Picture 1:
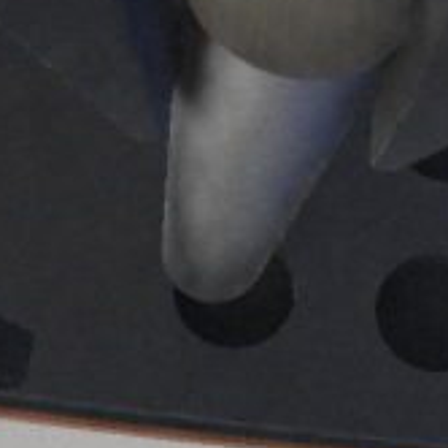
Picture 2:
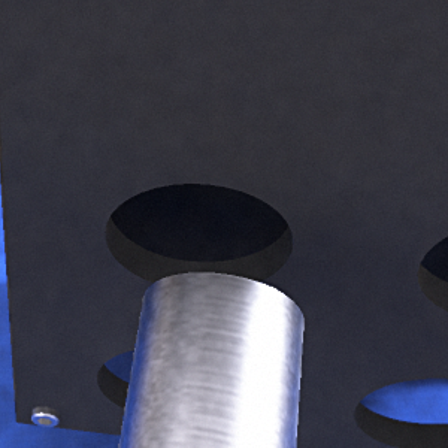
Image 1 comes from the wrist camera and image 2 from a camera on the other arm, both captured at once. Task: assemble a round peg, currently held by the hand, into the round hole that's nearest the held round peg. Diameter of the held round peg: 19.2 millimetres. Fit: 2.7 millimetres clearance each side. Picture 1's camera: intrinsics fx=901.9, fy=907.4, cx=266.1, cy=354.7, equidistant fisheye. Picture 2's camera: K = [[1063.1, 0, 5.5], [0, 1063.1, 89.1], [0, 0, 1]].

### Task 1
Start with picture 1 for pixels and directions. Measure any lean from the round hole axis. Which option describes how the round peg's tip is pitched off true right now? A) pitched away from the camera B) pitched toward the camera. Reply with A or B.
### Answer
A
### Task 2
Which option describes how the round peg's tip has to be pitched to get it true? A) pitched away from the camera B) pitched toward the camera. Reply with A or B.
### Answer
B
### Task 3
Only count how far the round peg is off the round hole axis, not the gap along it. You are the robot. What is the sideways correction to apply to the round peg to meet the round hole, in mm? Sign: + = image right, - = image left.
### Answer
+4.0 mm
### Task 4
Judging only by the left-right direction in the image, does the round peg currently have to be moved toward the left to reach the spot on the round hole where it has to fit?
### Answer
No
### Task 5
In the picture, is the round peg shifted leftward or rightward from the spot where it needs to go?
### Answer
It's shifted leftward.
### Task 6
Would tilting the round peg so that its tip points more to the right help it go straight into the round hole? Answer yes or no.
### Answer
yes
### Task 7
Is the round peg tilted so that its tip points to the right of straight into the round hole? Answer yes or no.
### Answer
no
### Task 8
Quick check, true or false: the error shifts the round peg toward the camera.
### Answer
False
